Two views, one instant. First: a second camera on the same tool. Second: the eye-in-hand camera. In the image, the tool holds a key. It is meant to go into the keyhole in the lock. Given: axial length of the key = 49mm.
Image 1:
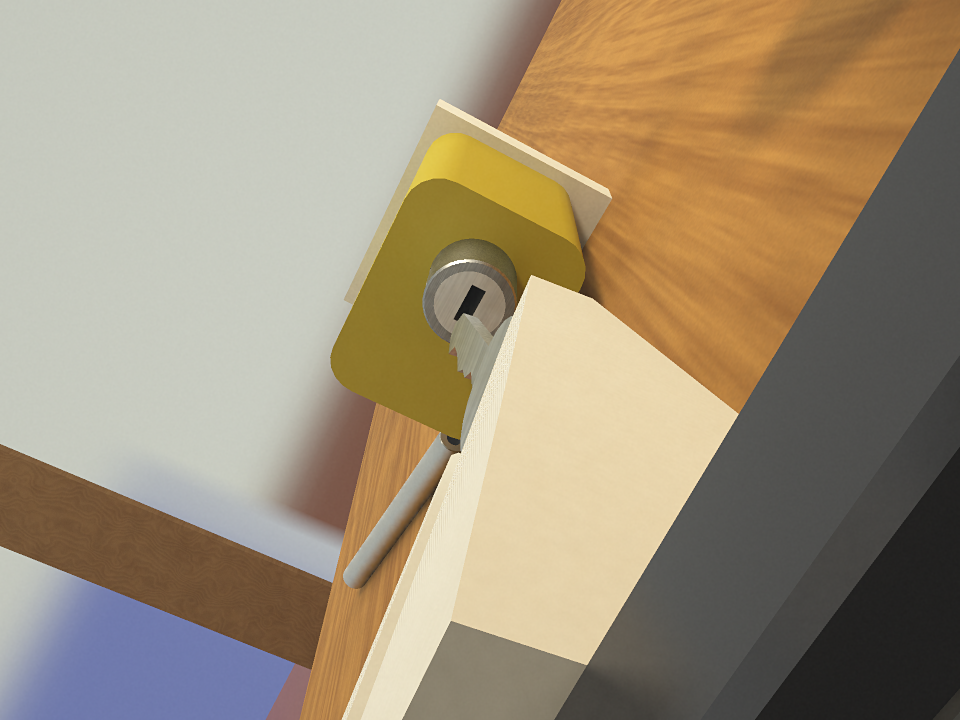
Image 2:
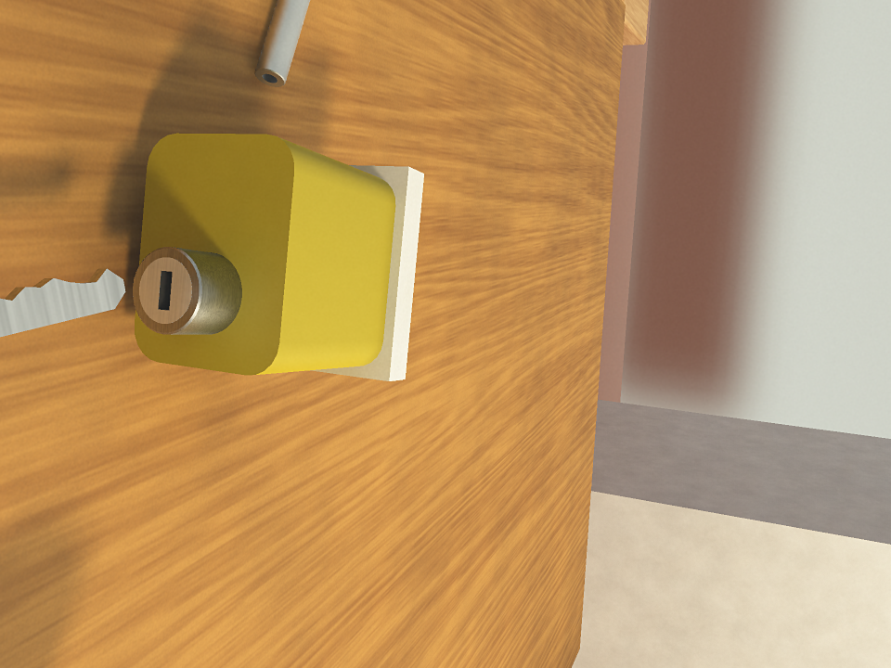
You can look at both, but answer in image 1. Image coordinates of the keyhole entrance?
x=469, y=305

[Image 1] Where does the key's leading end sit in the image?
x=460, y=332

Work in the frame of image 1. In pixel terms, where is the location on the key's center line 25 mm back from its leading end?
x=486, y=371

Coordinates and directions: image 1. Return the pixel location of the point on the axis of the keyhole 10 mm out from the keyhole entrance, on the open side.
x=466, y=325

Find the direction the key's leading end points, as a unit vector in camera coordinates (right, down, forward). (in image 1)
[-0.18, -0.26, 0.95]

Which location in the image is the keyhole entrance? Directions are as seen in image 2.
x=165, y=290

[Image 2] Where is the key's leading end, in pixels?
x=119, y=285

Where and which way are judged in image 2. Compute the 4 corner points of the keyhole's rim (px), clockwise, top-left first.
x=161, y=270, x=172, y=271, x=169, y=310, x=158, y=309

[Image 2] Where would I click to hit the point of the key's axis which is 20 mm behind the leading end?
x=19, y=307

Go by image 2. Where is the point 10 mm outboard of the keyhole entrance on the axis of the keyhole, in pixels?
x=128, y=288

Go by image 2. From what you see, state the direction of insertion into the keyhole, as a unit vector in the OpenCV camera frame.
[0.37, 0.00, 0.93]

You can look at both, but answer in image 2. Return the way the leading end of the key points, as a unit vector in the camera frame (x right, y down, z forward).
[0.49, -0.23, 0.84]

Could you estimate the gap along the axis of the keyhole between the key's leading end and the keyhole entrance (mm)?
13.2 mm

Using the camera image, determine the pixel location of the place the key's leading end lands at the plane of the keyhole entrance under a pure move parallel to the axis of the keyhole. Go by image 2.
x=168, y=289

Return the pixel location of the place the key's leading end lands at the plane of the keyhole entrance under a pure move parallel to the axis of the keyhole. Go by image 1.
x=464, y=304

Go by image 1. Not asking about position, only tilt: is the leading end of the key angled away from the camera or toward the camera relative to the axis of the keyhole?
Away

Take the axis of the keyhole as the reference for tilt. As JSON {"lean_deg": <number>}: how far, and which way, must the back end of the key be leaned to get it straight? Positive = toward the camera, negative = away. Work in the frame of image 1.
{"lean_deg": -11}

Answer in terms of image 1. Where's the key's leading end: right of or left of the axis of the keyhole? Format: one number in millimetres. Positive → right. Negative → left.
-1.0

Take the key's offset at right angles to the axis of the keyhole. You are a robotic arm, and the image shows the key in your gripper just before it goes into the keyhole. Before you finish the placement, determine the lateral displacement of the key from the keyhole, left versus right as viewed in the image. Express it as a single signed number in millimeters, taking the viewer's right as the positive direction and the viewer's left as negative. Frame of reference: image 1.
-1.0 mm

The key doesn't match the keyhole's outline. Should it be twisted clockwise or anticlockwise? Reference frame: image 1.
clockwise

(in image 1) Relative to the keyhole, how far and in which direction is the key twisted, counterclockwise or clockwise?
It's twisted 6° counterclockwise.

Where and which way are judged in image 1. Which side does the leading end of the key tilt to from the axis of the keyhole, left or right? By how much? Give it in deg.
Left, 11°

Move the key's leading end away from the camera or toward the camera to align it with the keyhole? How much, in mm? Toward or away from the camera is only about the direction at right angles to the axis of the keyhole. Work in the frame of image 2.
Away, 0.9 mm
